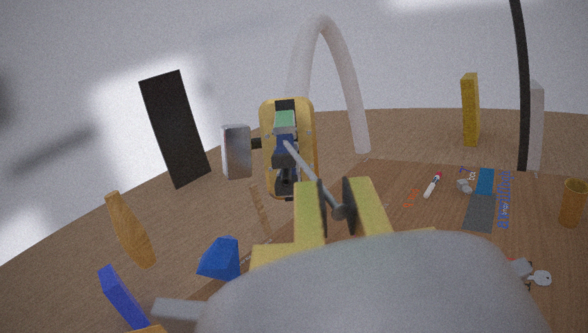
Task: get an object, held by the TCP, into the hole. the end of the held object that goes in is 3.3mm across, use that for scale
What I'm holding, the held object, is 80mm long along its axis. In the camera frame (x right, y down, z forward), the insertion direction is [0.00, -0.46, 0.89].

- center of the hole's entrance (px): x=285, y=182
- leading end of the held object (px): x=283, y=140
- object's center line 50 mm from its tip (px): x=312, y=176
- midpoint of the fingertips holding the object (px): x=332, y=190
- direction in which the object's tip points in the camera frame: [-0.29, -0.42, 0.86]
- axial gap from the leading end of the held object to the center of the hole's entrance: 1 mm
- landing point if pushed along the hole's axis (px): x=283, y=139
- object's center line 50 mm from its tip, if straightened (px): x=279, y=181

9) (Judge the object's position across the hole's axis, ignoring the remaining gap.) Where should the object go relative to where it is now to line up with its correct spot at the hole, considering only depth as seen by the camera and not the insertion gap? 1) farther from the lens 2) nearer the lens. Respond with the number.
1

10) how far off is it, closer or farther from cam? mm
closer, 31 mm

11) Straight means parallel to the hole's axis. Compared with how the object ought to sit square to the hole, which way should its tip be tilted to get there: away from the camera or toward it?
Toward it

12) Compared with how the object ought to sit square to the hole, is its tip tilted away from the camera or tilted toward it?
Away from the camera

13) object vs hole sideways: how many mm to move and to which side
3 mm, right

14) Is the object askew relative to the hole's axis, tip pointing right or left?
left
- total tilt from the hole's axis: 17°
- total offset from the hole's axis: 31 mm
